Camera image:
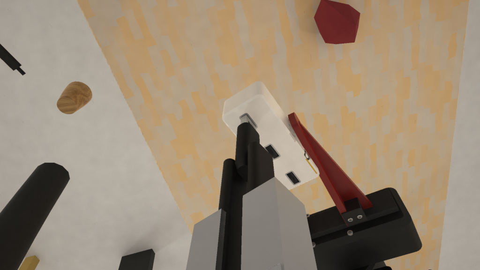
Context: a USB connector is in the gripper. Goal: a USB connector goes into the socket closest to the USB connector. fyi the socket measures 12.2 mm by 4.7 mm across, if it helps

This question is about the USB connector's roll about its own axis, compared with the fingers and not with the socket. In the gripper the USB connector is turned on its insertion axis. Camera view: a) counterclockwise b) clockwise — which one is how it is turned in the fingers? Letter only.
b

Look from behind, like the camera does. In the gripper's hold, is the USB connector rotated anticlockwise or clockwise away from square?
It's rotated clockwise by 6 degrees.

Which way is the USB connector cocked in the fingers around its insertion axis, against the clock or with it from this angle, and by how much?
With the clock, 6°
